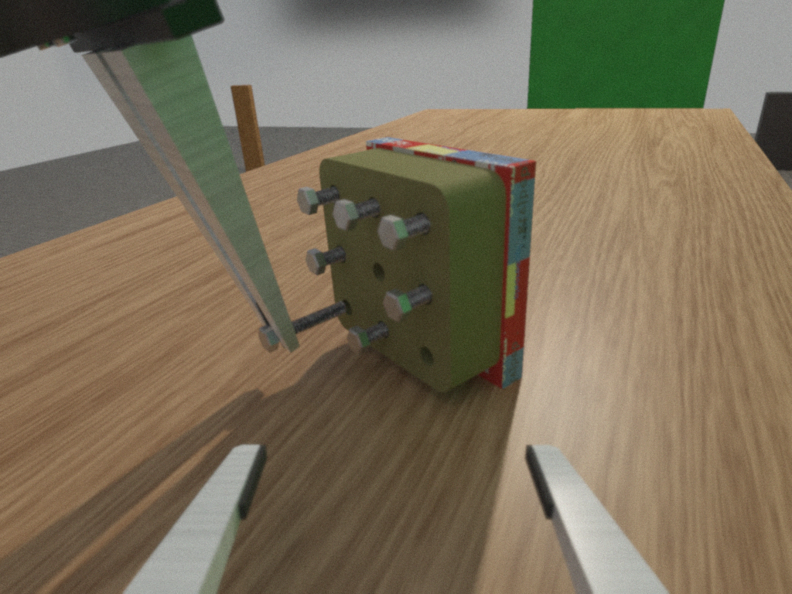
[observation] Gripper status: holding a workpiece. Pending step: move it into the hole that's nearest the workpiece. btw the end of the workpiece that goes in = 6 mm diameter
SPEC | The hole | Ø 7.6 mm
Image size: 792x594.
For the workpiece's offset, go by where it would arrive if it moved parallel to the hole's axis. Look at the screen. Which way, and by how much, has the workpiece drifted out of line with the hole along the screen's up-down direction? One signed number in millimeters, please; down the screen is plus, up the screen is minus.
-0.7 mm

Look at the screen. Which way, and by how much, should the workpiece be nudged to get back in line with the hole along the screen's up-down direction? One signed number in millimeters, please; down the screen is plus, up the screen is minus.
+0.7 mm

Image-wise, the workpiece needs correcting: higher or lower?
Lower

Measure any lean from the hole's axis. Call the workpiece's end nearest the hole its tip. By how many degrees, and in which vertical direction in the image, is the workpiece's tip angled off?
1.9° up

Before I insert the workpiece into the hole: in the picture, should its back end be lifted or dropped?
Lifted

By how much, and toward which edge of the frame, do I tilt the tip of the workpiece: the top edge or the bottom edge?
1.9° toward the bottom edge
